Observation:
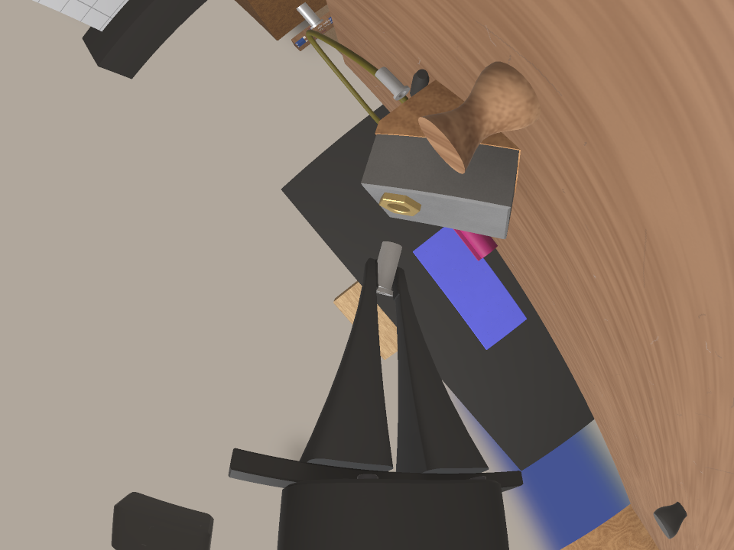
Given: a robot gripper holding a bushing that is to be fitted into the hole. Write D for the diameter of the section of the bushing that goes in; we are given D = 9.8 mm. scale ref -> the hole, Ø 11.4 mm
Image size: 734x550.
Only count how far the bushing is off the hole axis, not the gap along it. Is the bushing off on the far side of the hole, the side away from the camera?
No
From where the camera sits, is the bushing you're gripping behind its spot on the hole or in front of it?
In front
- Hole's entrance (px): (398, 208)
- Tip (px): (392, 244)
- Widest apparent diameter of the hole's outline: 22 px
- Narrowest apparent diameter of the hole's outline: 7 px
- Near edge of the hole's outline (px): (399, 205)
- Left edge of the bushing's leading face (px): (382, 242)
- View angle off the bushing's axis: 77 degrees
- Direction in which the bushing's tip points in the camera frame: [0.27, -0.96, 0.11]
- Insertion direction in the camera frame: [0.27, -0.96, 0.08]
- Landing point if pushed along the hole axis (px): (402, 206)
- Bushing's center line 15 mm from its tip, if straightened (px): (383, 274)
